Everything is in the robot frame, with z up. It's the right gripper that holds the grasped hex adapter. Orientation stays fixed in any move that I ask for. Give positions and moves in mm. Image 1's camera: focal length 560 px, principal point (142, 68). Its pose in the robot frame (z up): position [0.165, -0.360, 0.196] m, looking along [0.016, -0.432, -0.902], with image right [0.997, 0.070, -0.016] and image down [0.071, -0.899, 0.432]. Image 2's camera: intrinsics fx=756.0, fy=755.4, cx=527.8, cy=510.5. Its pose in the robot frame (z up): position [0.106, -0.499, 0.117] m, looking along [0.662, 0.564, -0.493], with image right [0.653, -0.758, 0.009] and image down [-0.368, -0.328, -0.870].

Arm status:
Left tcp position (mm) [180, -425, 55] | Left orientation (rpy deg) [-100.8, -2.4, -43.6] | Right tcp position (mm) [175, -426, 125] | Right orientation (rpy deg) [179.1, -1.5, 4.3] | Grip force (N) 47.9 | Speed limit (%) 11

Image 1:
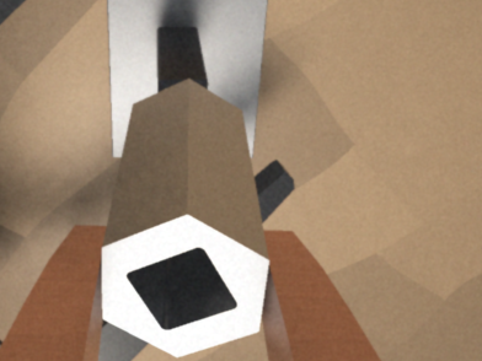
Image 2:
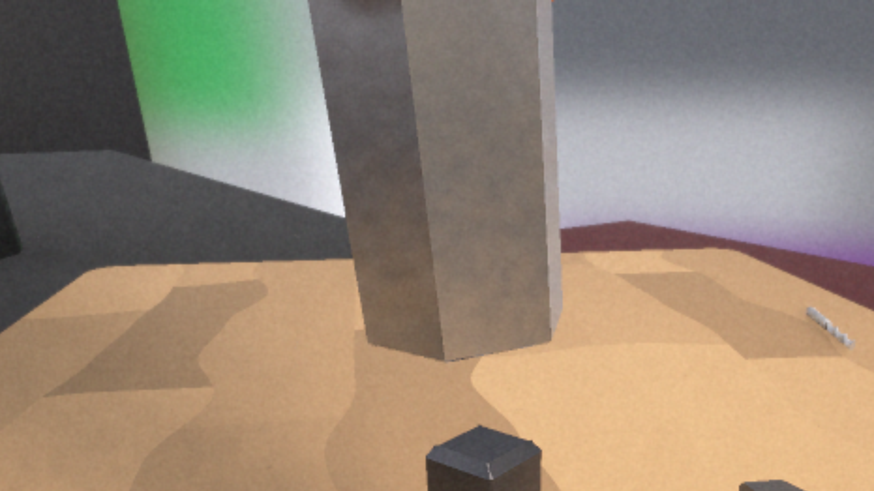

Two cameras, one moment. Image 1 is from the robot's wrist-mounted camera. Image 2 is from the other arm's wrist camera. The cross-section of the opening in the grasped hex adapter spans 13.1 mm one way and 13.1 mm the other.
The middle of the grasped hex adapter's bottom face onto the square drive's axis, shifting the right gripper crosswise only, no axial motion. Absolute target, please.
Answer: [175, -428, 125]
